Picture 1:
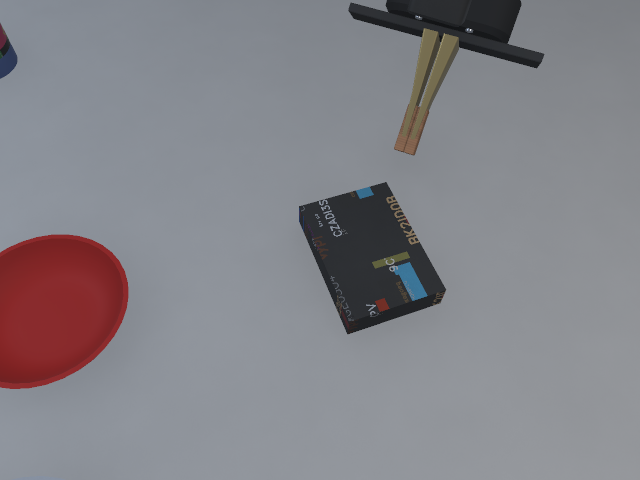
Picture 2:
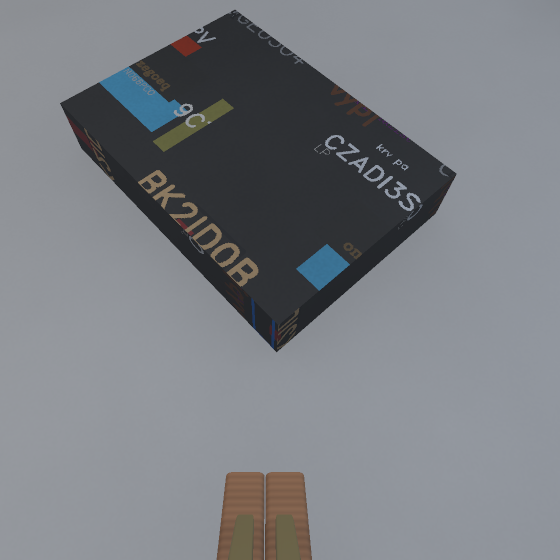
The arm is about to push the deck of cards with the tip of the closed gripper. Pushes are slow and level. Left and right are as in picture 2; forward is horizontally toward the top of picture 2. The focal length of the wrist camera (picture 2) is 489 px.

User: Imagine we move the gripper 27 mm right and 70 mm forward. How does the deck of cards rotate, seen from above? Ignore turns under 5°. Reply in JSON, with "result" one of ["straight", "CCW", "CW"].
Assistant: {"result": "CCW"}
